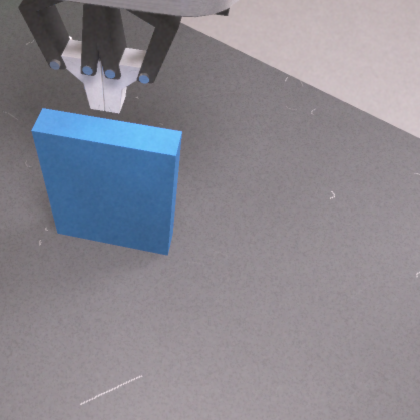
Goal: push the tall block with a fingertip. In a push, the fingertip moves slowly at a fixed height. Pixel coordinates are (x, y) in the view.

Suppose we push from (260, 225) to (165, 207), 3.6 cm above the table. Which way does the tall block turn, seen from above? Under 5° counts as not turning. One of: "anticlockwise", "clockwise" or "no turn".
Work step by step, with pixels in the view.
In the view, it goes mostly left.
The center of mass is at (111, 189). Projected to the push's height, it's at (112, 197).
The push's line passes through the center of mass.
Pushing left, through the center of mass, slides it with almost no turn.
Answer: no turn
